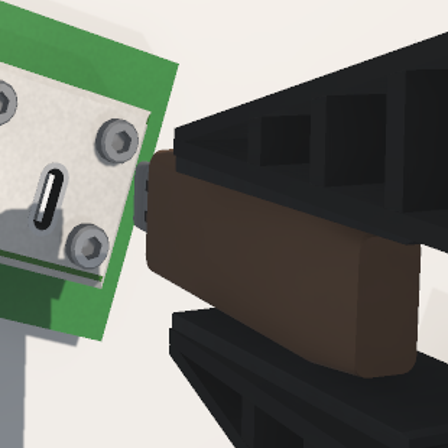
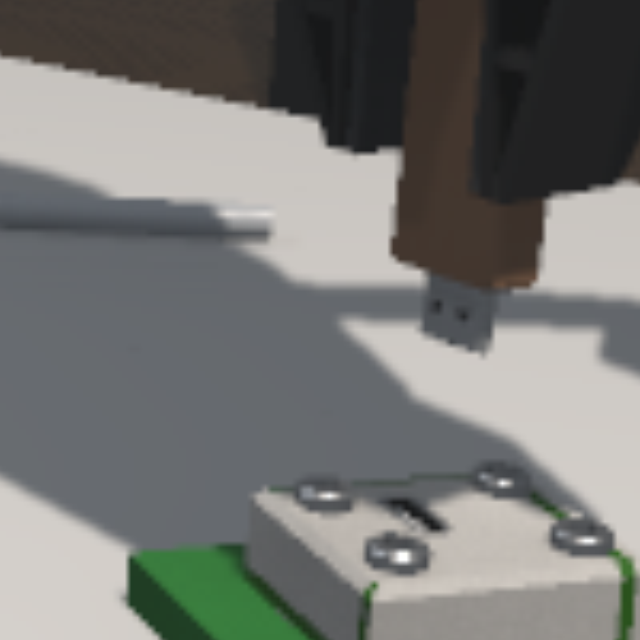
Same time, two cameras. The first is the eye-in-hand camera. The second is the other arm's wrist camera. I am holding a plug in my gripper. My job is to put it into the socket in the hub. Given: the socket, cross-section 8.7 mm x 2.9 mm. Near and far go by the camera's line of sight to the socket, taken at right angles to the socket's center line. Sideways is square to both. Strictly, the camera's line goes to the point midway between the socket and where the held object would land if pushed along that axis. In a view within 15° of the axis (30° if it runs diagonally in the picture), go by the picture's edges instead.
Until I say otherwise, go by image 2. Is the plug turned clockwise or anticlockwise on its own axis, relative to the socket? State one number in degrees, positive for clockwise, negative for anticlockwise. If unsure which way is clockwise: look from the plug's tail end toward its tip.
-17
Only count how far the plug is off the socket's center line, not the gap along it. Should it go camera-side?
No.
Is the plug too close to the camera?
Yes.
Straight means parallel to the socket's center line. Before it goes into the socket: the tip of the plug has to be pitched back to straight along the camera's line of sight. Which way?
Away from the lens
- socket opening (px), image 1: (48, 199)
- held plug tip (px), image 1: (142, 194)
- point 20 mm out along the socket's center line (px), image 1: (131, 235)
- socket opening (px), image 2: (414, 514)
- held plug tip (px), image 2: (454, 342)
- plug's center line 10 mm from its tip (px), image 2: (466, 242)
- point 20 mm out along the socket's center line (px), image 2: (431, 322)
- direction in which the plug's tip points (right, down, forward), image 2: [-0.09, 0.99, 0.10]
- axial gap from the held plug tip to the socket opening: 19.6 mm
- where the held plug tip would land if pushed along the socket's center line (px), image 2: (437, 534)
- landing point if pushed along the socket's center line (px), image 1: (60, 164)
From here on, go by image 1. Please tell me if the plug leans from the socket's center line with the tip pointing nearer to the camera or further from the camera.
further
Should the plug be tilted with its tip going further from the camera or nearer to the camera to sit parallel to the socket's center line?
nearer
